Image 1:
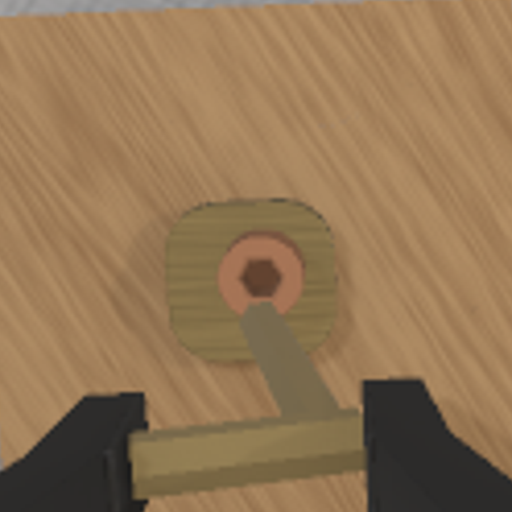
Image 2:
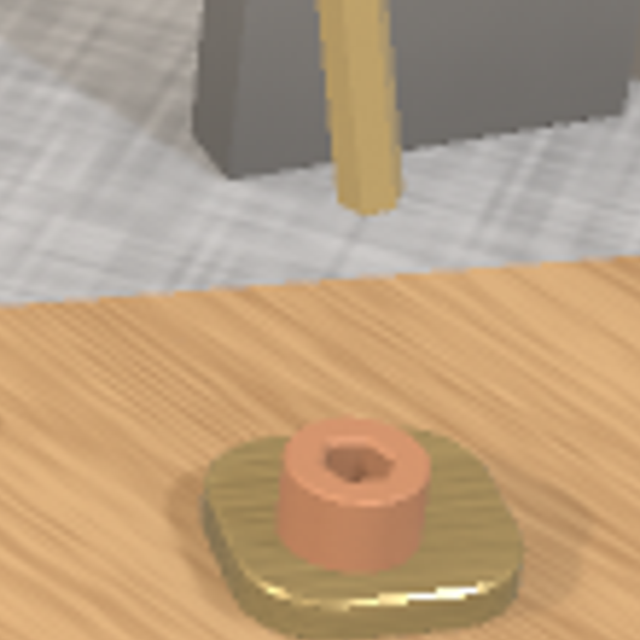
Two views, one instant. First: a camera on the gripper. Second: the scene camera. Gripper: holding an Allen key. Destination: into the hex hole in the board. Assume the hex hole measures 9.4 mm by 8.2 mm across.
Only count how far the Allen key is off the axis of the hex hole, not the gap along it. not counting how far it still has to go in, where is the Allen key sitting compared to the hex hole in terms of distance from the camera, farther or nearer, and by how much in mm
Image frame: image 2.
nearer, 1.6 mm
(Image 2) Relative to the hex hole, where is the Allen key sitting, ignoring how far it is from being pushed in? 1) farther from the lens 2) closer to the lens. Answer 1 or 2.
2
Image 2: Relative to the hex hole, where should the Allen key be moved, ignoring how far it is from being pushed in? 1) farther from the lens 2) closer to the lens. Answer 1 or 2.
1
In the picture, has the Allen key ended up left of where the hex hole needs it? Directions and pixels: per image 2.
Yes
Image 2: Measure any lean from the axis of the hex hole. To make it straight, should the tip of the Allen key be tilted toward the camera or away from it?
The tip should be tilted 5° toward the camera.
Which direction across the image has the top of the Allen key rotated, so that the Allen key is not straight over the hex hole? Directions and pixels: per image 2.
Left
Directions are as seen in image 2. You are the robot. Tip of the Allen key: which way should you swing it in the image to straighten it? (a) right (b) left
b
